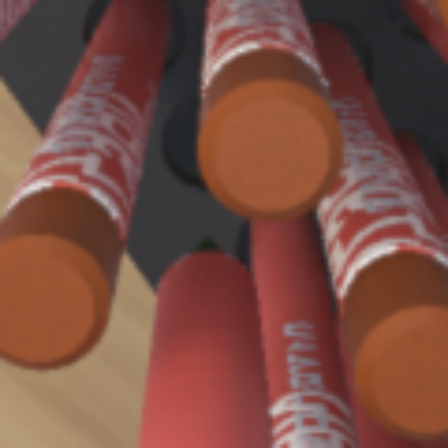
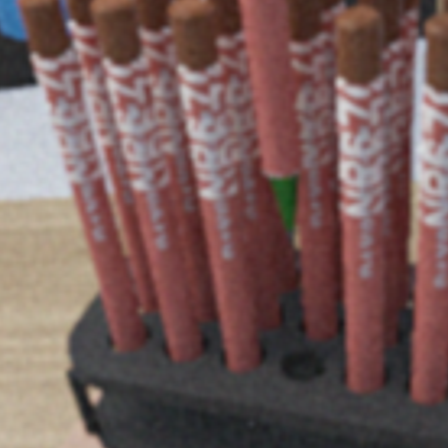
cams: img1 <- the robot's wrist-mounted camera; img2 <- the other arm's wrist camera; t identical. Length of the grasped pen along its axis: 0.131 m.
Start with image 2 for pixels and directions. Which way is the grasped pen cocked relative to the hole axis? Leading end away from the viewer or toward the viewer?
toward
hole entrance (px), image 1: x=211, y=143
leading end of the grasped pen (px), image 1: x=208, y=240
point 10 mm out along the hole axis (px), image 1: x=210, y=163
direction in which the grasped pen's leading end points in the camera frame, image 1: [0.01, -0.11, 0.99]
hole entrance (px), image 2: x=303, y=365
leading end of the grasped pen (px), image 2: x=293, y=246
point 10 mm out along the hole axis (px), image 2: x=301, y=338
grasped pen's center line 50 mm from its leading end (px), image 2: x=268, y=43
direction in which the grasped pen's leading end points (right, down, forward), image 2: [0.08, 0.75, 0.65]
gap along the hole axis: 40.7 mm
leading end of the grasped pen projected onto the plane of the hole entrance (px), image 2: x=303, y=364
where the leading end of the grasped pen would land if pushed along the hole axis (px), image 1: x=211, y=143
